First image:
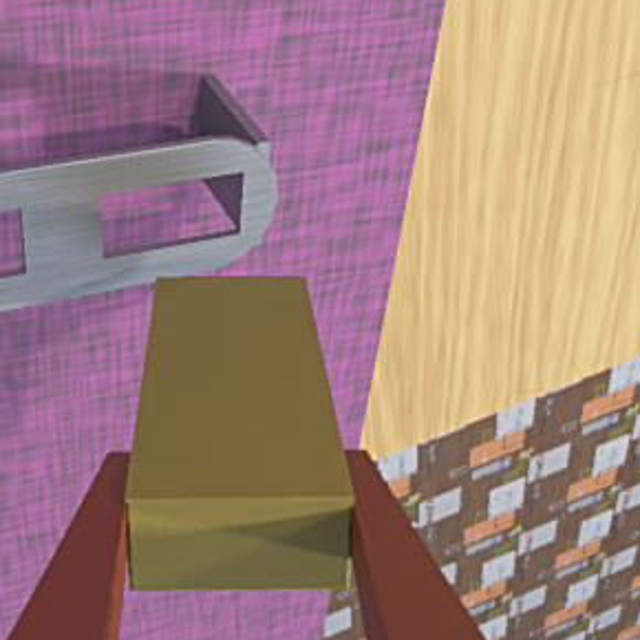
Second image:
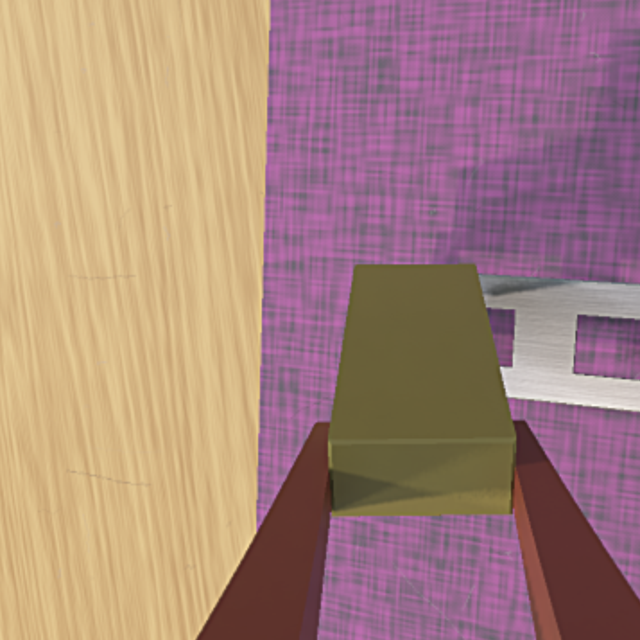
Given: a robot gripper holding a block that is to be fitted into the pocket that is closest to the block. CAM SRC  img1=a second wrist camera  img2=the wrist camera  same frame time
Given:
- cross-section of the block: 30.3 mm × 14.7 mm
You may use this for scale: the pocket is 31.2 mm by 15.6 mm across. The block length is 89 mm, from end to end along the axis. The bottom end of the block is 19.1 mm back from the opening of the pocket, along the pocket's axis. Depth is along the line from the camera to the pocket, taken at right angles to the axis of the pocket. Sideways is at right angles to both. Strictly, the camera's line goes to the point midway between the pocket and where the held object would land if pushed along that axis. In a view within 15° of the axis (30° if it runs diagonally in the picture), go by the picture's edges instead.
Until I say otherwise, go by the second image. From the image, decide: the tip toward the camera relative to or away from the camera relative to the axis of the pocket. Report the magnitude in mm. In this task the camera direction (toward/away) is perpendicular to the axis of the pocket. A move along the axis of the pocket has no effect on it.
Away, 2.8 mm

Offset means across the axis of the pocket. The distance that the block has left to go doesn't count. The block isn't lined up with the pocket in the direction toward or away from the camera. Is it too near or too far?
Too far

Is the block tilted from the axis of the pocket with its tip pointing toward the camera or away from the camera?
Away

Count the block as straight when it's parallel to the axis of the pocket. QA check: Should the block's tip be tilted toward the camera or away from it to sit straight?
The tip should be tilted 18° toward the camera.

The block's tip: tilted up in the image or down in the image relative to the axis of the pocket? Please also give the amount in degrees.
Up, 21°

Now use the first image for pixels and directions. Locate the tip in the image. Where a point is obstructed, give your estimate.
[231, 308]

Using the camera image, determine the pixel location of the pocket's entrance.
[173, 215]

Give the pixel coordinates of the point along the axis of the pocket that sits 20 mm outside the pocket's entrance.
[208, 268]

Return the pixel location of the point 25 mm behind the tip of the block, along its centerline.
[232, 356]

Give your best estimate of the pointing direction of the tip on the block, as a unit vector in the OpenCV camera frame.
[-0.01, -0.43, 0.90]

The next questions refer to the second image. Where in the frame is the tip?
[415, 291]

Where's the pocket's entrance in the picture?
[458, 334]

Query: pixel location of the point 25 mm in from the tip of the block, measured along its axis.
[416, 329]

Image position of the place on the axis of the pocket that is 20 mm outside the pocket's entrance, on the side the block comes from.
[433, 341]

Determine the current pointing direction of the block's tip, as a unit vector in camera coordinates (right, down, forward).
[-0.01, -0.43, 0.90]

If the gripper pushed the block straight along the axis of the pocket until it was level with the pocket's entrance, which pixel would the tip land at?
[440, 288]

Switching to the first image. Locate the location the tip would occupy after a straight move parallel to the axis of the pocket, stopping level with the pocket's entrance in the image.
[197, 258]

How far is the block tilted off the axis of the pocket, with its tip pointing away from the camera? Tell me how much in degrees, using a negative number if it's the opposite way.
26

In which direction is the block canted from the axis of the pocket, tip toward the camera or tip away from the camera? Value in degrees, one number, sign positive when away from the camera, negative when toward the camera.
26
